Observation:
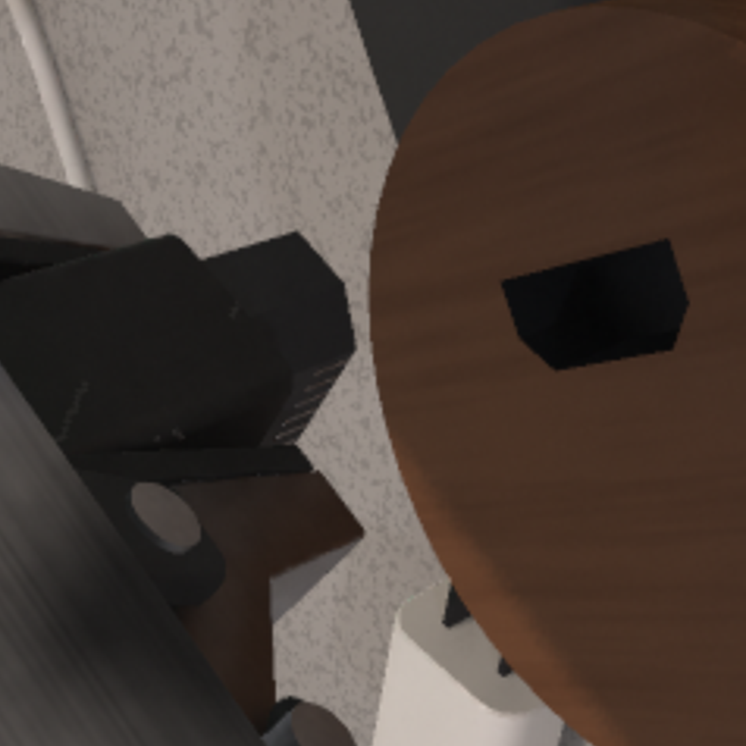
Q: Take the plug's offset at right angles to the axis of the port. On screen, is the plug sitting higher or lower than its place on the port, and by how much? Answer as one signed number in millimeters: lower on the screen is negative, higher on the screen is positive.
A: +5.2 mm
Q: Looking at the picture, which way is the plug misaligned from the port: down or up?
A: Up
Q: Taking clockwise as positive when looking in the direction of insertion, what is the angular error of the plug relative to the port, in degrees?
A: -31°
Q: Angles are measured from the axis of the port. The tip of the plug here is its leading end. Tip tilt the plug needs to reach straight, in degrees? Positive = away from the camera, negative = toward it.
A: -9°
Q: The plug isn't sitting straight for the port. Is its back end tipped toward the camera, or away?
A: Toward
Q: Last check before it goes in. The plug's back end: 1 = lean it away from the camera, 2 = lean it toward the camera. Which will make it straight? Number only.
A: 1
